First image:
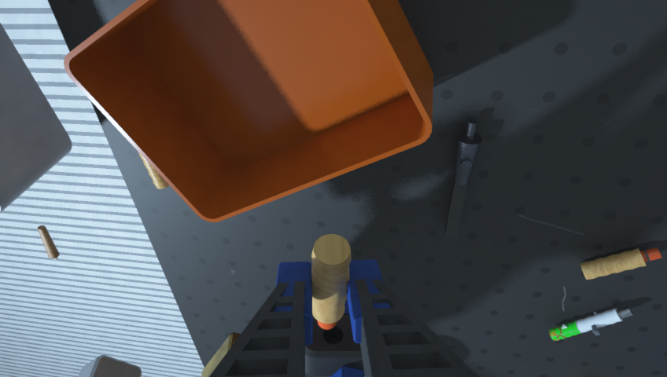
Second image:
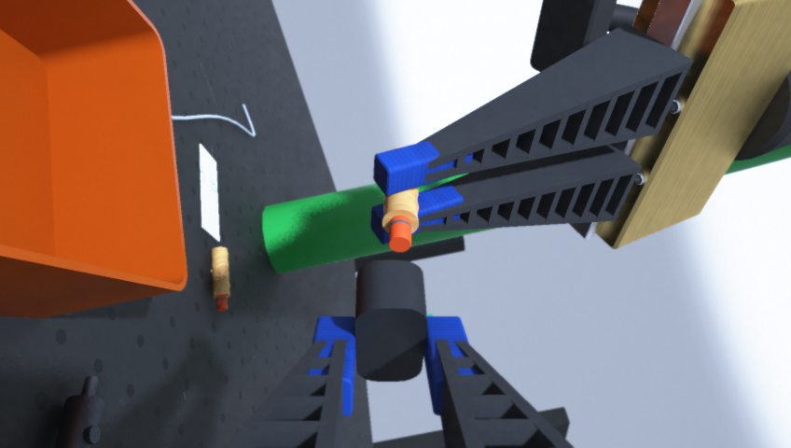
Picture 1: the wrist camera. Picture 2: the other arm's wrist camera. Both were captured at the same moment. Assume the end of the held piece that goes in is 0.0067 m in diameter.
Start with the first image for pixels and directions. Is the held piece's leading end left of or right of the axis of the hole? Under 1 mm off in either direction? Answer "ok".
Left
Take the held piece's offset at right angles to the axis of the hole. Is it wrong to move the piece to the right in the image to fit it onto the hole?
No
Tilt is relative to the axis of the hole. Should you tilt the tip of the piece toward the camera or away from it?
toward
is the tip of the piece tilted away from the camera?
yes
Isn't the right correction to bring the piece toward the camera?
No
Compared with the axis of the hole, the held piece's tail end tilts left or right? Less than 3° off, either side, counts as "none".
none
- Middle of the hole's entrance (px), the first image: (333, 334)
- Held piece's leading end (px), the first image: (326, 320)
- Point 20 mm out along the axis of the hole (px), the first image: (334, 306)
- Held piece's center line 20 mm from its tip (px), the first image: (329, 291)
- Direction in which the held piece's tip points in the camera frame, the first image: [-0.04, 0.68, 0.73]
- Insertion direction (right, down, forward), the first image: [-0.03, 0.72, 0.69]
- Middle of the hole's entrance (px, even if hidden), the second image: (392, 287)
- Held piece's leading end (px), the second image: (399, 244)
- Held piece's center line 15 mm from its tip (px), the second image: (400, 211)
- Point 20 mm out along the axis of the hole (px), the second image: (391, 236)
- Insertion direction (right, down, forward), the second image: [0.03, 0.69, -0.73]
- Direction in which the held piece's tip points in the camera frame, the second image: [-0.03, 0.68, -0.74]
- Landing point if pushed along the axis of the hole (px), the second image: (401, 281)
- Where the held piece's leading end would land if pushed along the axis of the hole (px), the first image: (326, 340)
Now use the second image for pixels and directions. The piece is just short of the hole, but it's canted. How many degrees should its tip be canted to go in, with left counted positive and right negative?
-3°
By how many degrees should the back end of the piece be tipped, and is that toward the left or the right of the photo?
3°, toward the left.
